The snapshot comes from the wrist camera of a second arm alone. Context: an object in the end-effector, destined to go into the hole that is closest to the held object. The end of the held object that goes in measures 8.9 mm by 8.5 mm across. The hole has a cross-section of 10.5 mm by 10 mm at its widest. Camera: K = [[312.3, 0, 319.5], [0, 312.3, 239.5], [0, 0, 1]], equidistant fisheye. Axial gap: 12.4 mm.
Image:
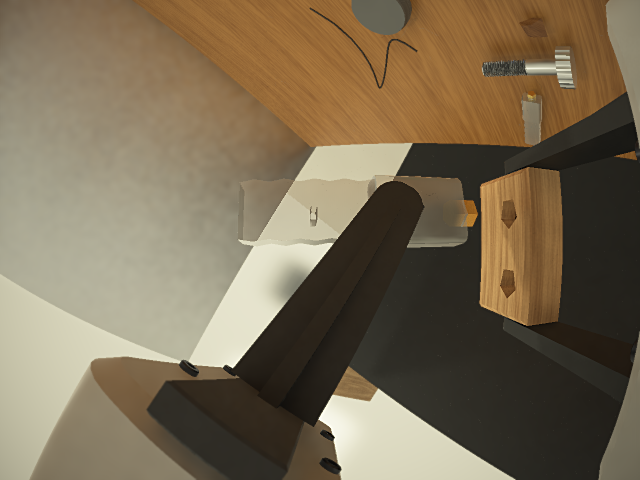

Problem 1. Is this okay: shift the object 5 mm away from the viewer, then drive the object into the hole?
Not yet. That move goes the wrong way. Swing the object's back end 4.7 degrees away from the viewer, pivoting on its tip. Roll it 9.8 degrees clockwise, as seen from its back end. Move the object 5 mm toward the viewer. Then guide it straight in.
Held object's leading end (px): [471, 213]
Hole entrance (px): [508, 213]
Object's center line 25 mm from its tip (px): [404, 212]
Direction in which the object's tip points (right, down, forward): [1.00, -0.01, 0.06]
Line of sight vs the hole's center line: 56.6 degrees
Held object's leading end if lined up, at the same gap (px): [478, 212]
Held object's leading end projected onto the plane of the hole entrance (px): [500, 214]
